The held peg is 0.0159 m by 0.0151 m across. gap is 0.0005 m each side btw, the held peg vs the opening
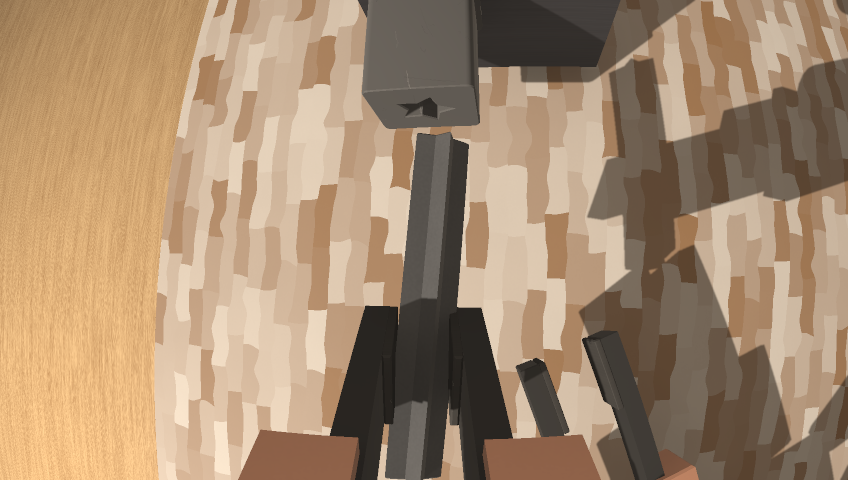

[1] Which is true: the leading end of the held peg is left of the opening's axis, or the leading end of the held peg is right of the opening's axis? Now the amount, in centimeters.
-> 0.49 cm right
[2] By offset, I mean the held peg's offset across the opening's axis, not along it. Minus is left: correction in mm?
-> -4.9 mm
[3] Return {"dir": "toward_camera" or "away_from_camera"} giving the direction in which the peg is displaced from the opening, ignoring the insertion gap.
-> {"dir": "toward_camera"}
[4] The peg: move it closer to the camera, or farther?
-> Farther
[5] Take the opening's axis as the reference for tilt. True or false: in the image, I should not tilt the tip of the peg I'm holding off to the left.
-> False
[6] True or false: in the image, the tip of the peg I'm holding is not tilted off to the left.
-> True
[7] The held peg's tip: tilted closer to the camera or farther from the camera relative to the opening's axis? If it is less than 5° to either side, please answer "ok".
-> ok
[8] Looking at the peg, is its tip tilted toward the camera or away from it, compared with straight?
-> away
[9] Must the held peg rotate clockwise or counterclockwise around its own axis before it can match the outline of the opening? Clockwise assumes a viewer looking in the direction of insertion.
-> Counterclockwise
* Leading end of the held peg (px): (440, 140)
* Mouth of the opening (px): (424, 109)
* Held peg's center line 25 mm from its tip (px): (433, 224)
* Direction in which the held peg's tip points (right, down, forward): [0.09, -0.98, 0.17]
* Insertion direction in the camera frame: [0.01, -0.99, 0.12]
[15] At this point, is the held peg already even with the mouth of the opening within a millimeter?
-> No
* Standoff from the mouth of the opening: 1.51 cm
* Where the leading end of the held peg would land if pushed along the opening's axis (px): (440, 93)
